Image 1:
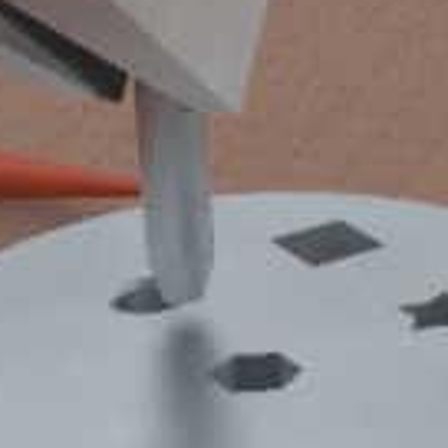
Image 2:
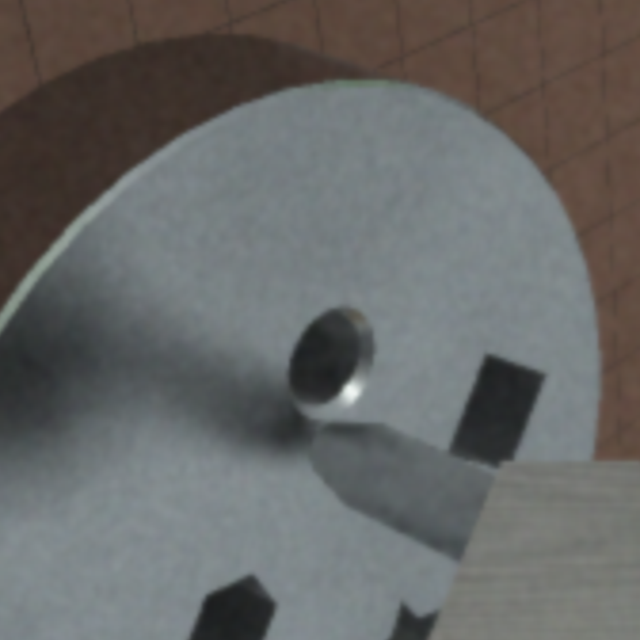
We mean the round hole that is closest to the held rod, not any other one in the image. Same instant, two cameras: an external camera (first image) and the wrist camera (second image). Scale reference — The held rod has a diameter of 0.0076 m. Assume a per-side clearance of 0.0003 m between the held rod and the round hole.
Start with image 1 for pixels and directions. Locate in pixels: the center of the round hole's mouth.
(148, 295)

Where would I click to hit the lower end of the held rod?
(183, 295)

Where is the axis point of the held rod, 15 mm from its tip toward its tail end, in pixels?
(174, 170)

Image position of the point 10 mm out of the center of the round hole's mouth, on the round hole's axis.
(141, 214)

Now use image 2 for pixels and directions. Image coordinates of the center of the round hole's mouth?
(332, 363)

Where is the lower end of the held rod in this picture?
(330, 447)

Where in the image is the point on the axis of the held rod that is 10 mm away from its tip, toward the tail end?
(415, 489)

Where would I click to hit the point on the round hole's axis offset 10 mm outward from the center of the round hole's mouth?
(417, 402)

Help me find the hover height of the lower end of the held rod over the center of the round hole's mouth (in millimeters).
2.2 mm

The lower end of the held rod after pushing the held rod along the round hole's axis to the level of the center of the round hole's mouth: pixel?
(312, 439)

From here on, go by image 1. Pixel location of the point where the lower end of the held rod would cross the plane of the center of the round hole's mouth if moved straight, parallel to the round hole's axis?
(184, 312)

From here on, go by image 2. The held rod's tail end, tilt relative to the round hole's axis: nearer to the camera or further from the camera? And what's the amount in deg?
0°

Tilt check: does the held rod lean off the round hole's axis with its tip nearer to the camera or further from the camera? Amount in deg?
0°

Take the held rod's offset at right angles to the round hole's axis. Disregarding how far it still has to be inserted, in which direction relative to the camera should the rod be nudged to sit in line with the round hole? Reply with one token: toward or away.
toward

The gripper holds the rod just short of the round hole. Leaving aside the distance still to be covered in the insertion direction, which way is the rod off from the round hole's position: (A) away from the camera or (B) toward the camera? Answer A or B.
A
